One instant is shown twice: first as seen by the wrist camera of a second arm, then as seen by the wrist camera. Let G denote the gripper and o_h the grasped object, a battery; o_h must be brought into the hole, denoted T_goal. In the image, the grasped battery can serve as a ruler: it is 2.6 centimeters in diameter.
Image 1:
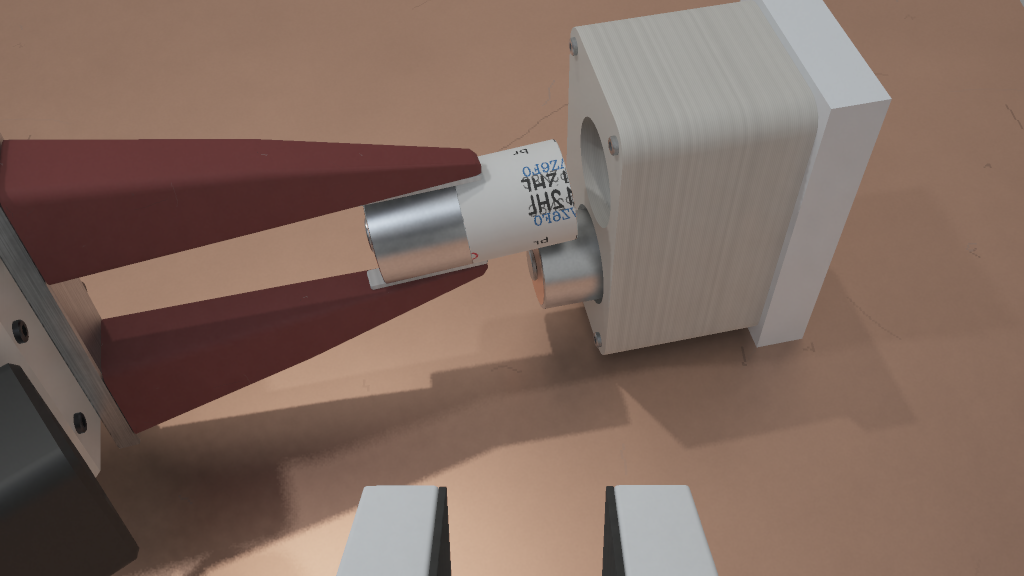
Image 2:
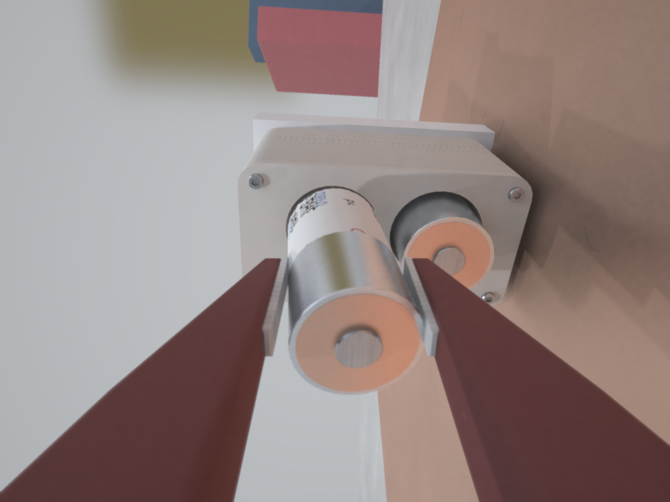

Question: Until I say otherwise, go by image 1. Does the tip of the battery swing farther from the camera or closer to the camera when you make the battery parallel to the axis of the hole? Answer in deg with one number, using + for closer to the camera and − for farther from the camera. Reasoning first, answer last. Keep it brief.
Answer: If it were straight, the battery would be seen about 79° from end-on
It's seen about 83° from end-on
Its tail end leans 83 - 79 = 4° farther from the camera, so its tip points closer to the camera
So: -4

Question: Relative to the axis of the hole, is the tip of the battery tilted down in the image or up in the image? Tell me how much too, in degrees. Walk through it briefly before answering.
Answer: Tip at [565, 189]
50 mm back along its center line: [373, 234]
If it were straight, that would be at [370, 222]
The difference has a component of 11.9 px down in the image
At about 4.01 px/mm, that's 11.9 / 4.01 = 3.0 mm
Its tail end leans asin(3.0 / 50) = 3° that way, so its tip points up in the image
So: 3° up

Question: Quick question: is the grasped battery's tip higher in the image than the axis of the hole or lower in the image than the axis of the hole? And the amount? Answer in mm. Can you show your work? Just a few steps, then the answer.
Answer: Tip at [565, 189], hole at [594, 172]
Gap along the axis ≈ 8.7 mm
Pushed straight in, it lands at [598, 183]
Its miss has a component of 11.2 px down in the image
Scale that way ≈ 3.92 px/mm
Offset = 11.2 / 3.92 = 2.9 mm
So: 2.9 mm lower

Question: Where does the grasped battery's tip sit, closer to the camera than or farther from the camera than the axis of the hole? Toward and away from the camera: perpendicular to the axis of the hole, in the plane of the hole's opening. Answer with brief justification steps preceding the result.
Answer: Image 1: tip at [565, 189], hole at [594, 172]
Image 2: tip at [333, 230], hole at [332, 230]
Let g be the gap along the axis, d the offset away from image 1's camera, and s the offset downward in image 1
s ≈ 2.9 mm
In image 1 it looks 7.9 mm out along the axis: 0.98 g + 0.22 d = 7.9
In image 2 it looks 0.2 mm across the axis (right is positive): 0.68 d + 0.73 s = 0.2
Solving: g = 8.7 mm, d = -2.8 mm
So: Closer

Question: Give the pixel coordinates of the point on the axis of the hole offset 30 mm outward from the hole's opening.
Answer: [480, 192]

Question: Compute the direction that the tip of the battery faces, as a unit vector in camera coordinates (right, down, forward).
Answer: [0.97, -0.23, 0.04]

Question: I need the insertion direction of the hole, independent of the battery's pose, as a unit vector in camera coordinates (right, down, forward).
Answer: [0.98, -0.18, 0.11]

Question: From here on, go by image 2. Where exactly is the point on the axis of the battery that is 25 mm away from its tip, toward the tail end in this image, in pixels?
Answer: [342, 276]

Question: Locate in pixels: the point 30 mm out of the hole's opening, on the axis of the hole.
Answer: [332, 281]

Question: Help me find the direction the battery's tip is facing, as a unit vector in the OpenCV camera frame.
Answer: [-0.10, -0.47, 0.87]

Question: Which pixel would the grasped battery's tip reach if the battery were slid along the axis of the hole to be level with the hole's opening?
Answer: [332, 218]
